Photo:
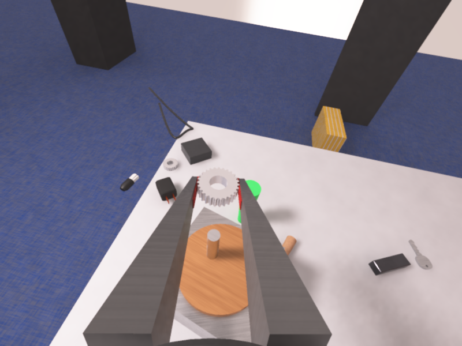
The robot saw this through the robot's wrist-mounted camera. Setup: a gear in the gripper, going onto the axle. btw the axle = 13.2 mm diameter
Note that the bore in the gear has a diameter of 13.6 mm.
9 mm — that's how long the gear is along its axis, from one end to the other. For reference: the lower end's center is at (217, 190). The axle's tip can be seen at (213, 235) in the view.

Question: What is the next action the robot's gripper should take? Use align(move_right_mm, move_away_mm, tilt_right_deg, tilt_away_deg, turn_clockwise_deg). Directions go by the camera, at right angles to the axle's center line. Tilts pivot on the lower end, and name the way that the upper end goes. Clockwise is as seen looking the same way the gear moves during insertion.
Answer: align(0.0, -1.0, -1, -1, 0)
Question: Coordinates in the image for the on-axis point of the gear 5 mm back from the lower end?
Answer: (218, 185)
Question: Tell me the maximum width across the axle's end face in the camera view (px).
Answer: 13 px
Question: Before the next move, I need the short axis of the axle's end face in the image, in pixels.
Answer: 12 px
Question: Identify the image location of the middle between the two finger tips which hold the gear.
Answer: (218, 181)
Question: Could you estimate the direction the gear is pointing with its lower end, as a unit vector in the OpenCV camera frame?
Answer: [-0.12, 0.68, 0.73]
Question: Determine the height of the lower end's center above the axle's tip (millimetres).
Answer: 73.1 mm
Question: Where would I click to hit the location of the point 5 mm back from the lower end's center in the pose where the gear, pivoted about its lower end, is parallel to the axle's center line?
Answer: (217, 185)
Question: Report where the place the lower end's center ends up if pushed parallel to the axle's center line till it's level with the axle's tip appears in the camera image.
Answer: (213, 234)
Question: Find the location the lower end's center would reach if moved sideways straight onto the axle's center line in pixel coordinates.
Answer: (217, 191)
